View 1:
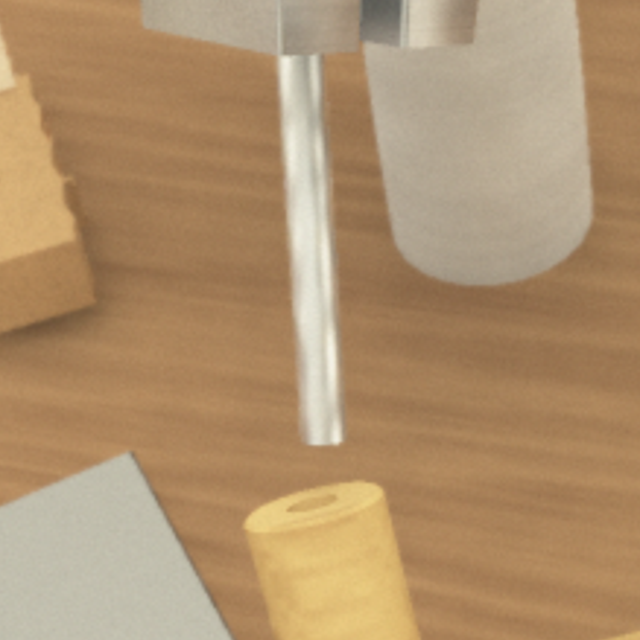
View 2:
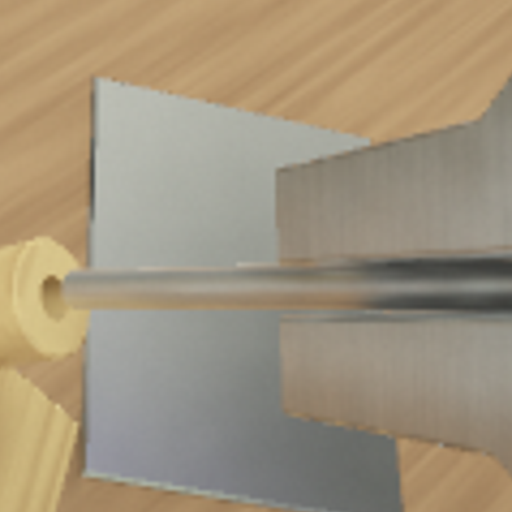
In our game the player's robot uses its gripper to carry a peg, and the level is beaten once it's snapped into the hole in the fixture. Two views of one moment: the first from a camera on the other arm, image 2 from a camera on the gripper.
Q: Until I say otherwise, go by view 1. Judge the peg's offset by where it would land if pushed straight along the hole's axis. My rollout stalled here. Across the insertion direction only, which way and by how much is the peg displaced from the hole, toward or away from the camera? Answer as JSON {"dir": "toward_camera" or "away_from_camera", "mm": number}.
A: {"dir": "toward_camera", "mm": 3.3}
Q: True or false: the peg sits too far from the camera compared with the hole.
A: False
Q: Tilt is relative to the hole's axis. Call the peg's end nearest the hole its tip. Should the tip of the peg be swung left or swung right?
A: It should be swung right.
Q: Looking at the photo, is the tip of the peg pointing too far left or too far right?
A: It's pointing too far left.
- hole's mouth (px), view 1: [312, 503]
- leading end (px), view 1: [324, 440]
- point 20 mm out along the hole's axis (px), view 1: [256, 288]
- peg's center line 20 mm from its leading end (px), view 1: [309, 209]
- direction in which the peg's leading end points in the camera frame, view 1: [0.05, 0.96, 0.29]
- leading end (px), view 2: [76, 289]
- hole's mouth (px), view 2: [54, 297]
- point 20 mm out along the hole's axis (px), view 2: [212, 266]
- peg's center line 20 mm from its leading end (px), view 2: [232, 287]
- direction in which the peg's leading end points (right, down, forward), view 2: [-0.68, 0.05, 0.73]
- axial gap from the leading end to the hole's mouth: 6.1 mm
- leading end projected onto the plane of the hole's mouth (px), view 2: [30, 298]
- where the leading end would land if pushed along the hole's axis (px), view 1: [340, 505]
